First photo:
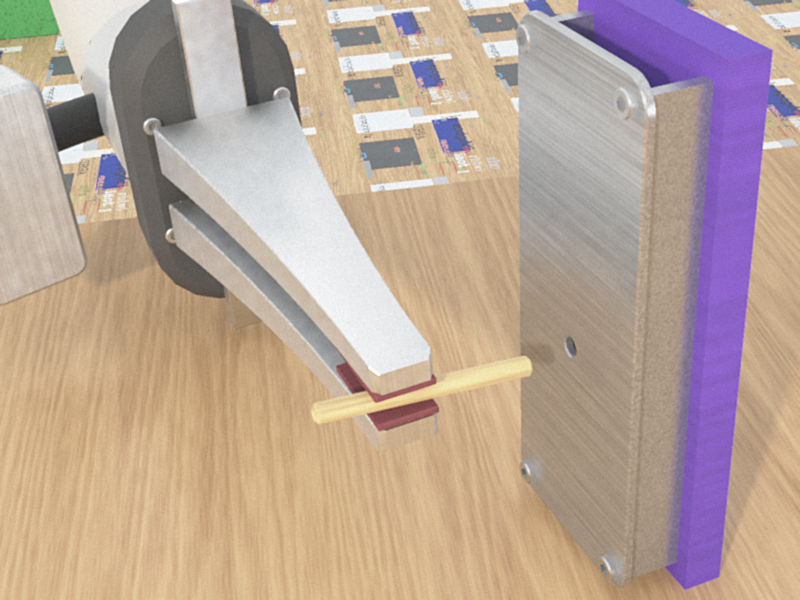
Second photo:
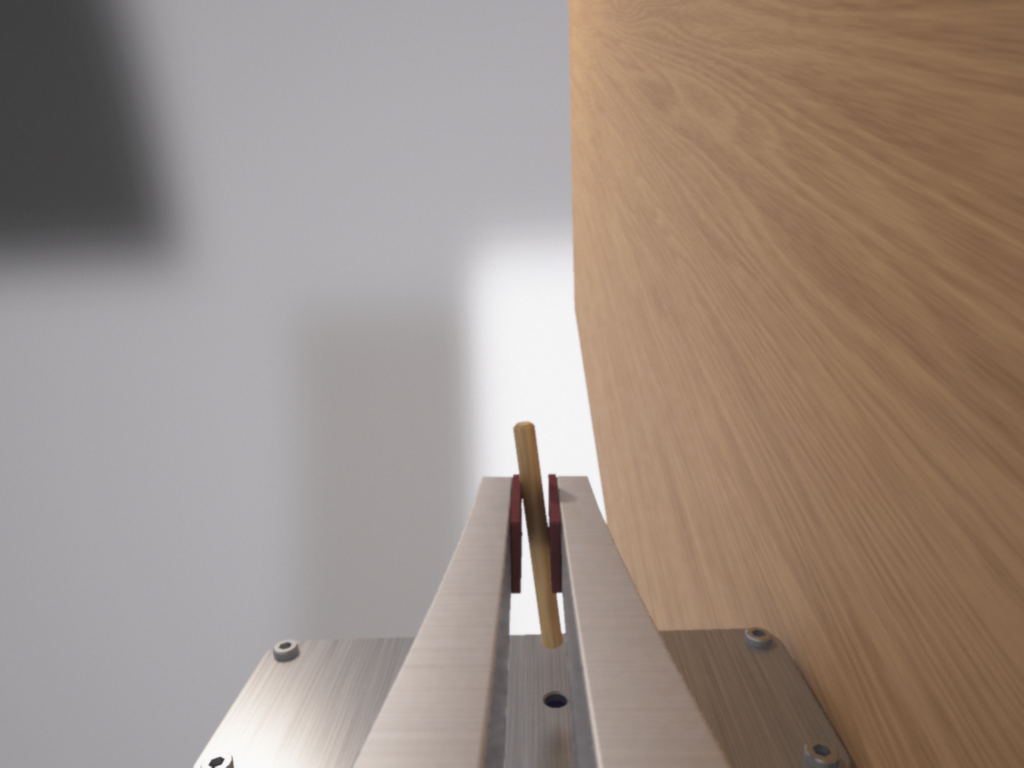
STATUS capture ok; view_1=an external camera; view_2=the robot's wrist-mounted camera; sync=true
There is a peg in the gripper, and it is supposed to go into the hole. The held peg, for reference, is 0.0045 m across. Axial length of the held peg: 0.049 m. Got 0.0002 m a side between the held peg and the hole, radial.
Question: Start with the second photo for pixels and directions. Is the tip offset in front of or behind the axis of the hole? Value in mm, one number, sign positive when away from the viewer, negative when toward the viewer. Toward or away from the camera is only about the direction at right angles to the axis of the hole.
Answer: 2

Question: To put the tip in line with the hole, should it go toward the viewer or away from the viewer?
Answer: toward
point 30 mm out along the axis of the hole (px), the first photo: (445, 383)

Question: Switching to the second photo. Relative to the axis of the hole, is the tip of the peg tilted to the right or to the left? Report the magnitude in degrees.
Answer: right, 5 degrees
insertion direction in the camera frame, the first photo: [0.92, -0.25, 0.31]
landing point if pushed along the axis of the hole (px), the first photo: (575, 351)
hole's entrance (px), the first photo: (570, 346)
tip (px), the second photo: (552, 645)
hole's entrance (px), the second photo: (555, 699)
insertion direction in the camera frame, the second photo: [0.05, 0.97, 0.22]
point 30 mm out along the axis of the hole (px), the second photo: (550, 569)
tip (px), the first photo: (529, 365)
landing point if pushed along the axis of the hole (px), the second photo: (554, 692)
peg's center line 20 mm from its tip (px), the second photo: (541, 558)
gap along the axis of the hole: 11 mm
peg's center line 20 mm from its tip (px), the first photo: (444, 384)
